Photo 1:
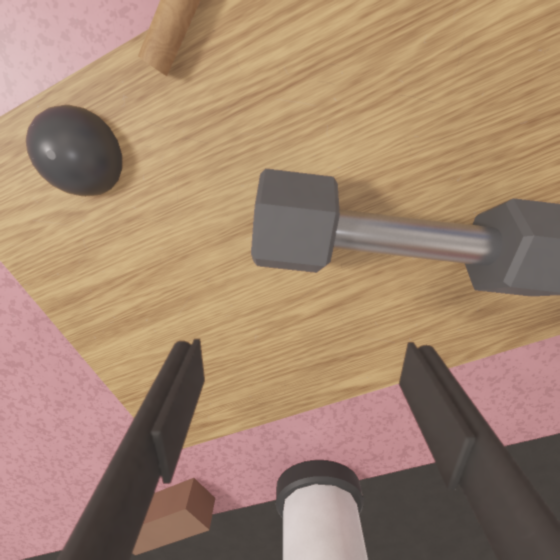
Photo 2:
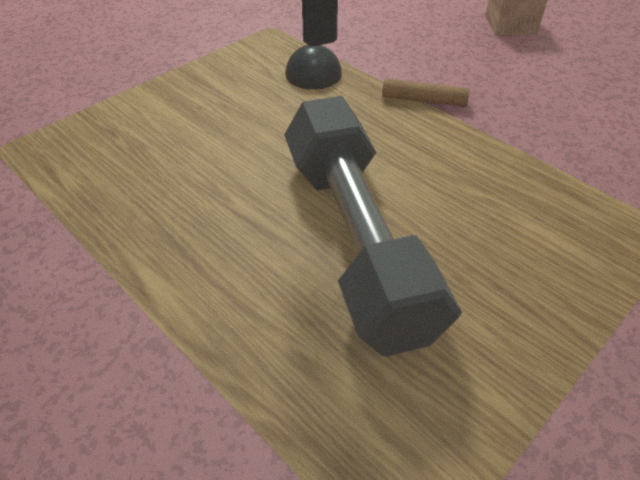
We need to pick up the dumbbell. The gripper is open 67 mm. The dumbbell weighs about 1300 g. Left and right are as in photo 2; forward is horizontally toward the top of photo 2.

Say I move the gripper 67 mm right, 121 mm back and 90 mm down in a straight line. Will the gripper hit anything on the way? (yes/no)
yes
